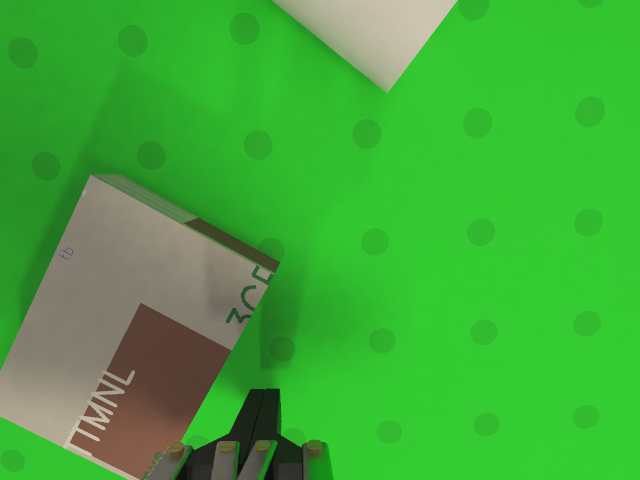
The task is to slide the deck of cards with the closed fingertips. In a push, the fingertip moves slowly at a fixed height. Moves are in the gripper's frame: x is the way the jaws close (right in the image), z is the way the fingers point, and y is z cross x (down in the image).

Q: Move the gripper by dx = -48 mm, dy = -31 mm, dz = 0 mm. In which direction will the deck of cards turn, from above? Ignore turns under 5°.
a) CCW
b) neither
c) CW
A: b
